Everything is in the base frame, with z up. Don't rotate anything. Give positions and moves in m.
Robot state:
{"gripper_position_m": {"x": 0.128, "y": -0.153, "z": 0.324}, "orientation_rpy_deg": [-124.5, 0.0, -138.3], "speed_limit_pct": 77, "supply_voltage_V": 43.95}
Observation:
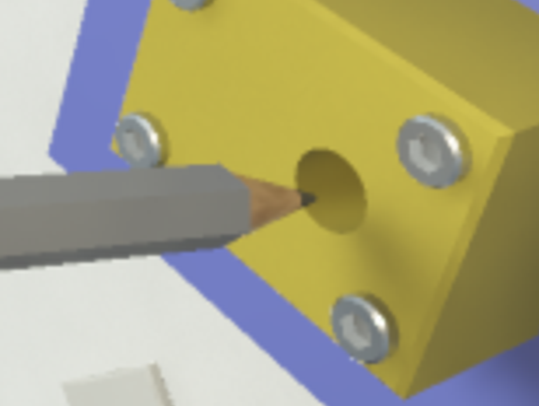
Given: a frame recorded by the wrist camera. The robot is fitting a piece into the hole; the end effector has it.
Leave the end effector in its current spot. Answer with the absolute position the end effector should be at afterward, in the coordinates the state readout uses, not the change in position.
{"x": 0.128, "y": -0.153, "z": 0.324}

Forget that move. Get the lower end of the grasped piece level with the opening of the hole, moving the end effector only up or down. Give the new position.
{"x": 0.128, "y": -0.153, "z": 0.319}
